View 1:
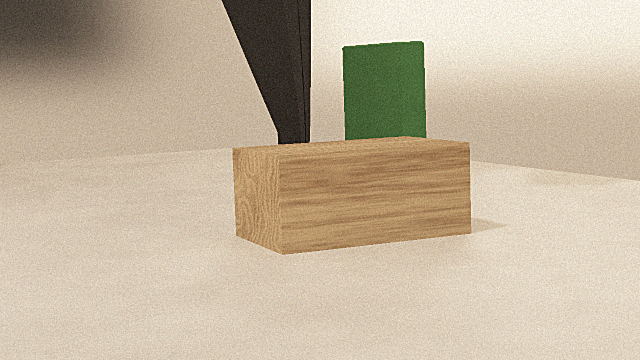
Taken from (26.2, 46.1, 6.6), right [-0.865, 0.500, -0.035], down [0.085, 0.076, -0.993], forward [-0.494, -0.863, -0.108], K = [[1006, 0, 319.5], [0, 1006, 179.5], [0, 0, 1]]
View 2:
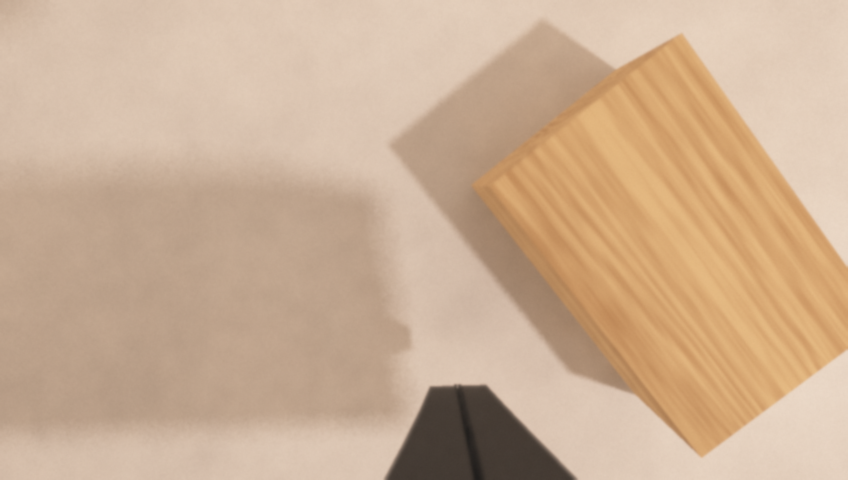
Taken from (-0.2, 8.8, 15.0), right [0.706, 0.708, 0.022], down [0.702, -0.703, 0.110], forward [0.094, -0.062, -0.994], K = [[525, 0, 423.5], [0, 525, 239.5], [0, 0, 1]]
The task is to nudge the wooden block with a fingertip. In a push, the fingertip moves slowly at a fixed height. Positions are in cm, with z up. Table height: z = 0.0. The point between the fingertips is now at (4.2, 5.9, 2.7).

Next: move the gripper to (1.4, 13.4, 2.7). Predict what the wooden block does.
It slides, and turns clockwise by about 40° (seen from above).
